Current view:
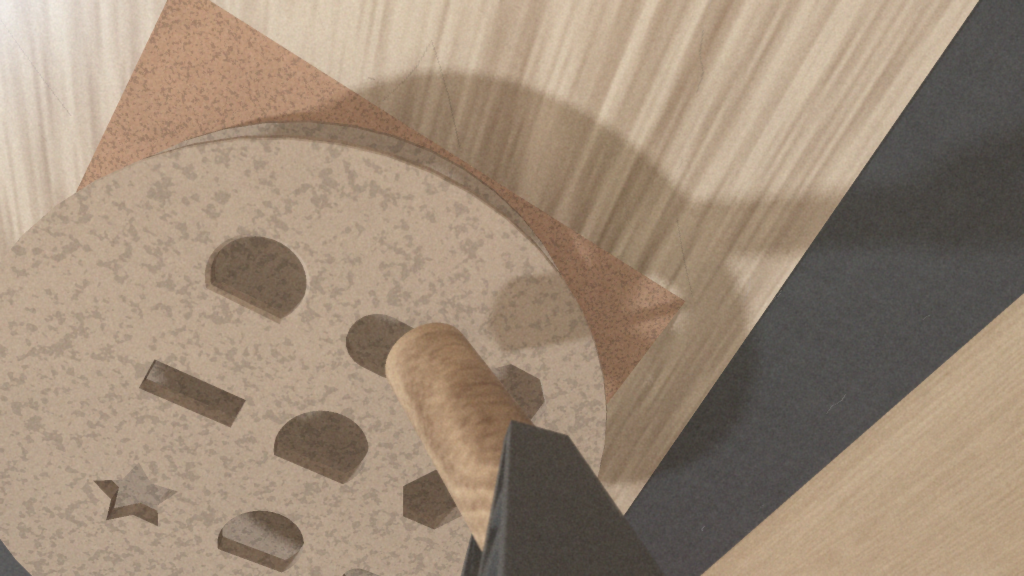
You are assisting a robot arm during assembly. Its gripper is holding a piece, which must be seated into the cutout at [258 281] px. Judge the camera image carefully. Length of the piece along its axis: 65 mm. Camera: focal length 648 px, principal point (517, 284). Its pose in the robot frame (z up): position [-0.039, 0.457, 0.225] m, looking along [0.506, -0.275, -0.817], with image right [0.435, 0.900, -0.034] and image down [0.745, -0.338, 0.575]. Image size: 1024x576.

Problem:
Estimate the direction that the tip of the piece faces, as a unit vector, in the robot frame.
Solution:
[-0.15, -0.48, -0.87]
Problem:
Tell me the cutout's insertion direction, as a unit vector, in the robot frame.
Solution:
[0.15, -0.26, -0.95]
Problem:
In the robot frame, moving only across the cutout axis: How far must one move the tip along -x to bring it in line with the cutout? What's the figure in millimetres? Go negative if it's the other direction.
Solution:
+35.7
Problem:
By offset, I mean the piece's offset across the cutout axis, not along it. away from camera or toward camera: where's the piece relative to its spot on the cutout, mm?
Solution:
away from camera, 4.4 mm
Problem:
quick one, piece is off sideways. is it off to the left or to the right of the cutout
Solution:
to the right
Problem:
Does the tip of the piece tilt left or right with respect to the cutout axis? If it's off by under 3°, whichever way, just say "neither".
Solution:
Left
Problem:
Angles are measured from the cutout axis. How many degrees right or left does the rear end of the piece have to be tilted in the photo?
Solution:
22° left.
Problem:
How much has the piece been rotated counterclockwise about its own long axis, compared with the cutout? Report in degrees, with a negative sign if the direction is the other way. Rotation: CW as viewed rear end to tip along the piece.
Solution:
+16
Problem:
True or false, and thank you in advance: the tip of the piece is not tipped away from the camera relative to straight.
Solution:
True
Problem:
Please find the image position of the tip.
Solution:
(427, 360)
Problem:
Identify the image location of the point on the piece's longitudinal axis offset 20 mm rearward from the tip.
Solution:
(458, 407)
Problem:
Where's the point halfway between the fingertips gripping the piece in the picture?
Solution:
(517, 488)
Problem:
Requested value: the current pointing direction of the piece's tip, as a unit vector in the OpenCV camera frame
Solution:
[-0.46, -0.45, 0.77]
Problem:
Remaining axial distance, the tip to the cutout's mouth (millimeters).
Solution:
11.9 mm
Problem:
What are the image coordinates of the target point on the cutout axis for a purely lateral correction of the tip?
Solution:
(246, 299)
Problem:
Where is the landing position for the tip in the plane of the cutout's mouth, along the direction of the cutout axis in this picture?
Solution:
(427, 340)
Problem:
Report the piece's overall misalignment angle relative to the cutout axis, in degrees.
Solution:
22
